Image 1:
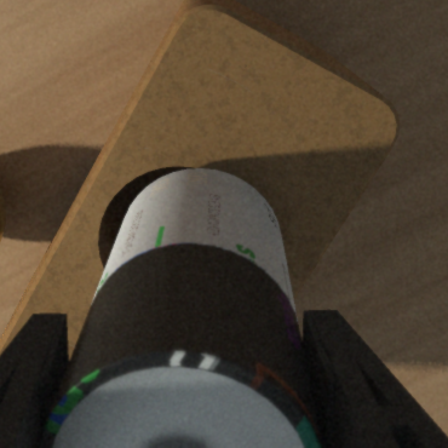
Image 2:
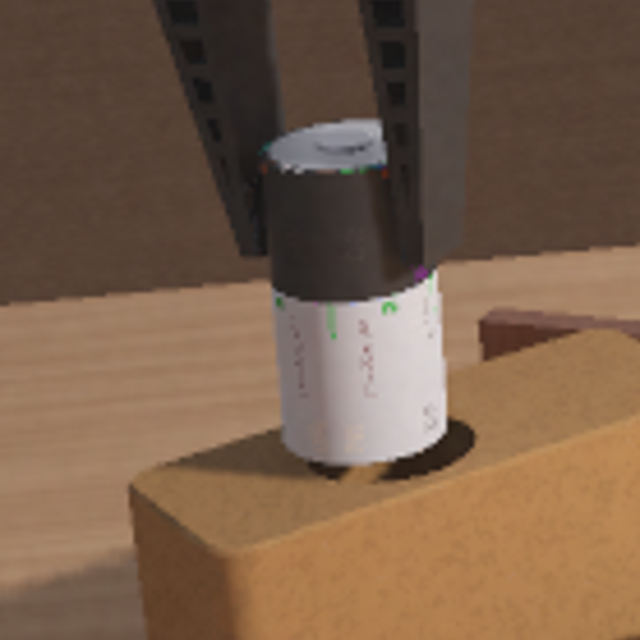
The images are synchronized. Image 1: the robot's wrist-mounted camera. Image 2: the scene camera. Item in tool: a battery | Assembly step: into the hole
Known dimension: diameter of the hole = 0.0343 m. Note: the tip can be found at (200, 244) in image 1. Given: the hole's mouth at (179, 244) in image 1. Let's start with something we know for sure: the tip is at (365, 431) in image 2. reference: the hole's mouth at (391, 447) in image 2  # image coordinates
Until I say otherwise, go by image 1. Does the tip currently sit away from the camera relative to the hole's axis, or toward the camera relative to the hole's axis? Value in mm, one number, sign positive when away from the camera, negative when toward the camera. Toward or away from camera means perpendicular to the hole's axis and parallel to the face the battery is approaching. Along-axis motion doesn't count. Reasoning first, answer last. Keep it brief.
Image 1: tip at (200, 244), hole at (179, 244)
Image 2: tip at (365, 431), hole at (391, 447)
Let g be the gap along the axis, d the offset away from image 1's camera, and s the offset to the right in image 1
s ≈ 4.5 mm
In image 1 it looks -0.2 mm out along the axis: 0.43 g + 0.9 d - 0.03 s = -0.2
In image 2 it looks 4.0 mm out along the axis: 0.92 g + 0.3 d + 0.24 s = 4.0
Solving: g = 3.8 mm, d = -1.9 mm
Answer: -1.9

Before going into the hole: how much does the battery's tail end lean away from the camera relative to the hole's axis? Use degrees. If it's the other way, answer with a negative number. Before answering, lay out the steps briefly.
If it were straight, the battery would be seen about 25° from end-on
It's seen about 26° from end-on
Its tail end leans 26 - 25 = 1° away from the camera, so its tip points toward the camera
Answer: +1

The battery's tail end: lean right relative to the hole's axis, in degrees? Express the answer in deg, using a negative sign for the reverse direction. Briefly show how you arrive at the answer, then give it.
Tip at (200, 244)
50 mm back along its center line: (185, 416)
If it were straight, that would be at (201, 416)
The difference has a component of 16.1 px left
At about 7.78 px/mm, that's 16.1 / 7.78 = 2.1 mm
Its tail end leans asin(2.1 / 50) = 2° that way, so its tip points right
Answer: -2
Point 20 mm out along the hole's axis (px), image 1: (175, 292)
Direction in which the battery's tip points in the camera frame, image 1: [0.07, -0.20, 0.98]
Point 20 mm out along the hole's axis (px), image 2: (380, 355)
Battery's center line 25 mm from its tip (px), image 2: (357, 315)
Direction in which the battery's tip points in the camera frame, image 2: [0.04, 0.98, 0.21]
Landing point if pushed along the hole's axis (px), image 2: (367, 448)
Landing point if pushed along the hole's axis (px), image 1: (200, 236)

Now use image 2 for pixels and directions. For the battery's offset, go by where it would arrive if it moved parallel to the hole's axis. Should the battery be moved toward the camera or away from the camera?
toward the camera
